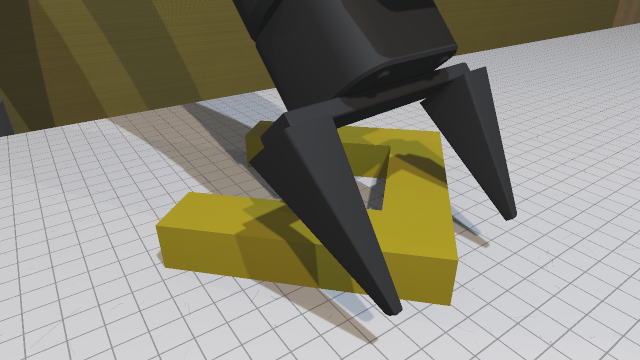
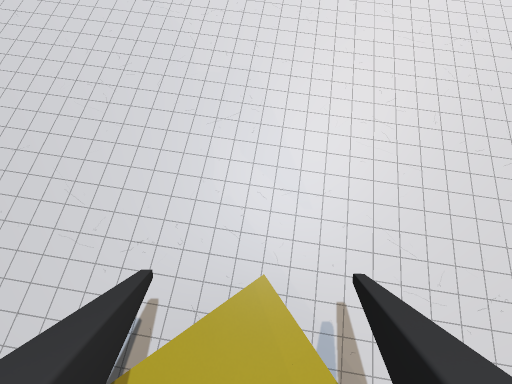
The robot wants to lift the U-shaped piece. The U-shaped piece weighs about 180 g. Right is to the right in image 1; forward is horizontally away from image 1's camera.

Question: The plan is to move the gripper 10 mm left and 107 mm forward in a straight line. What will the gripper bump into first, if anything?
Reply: The U-shaped piece
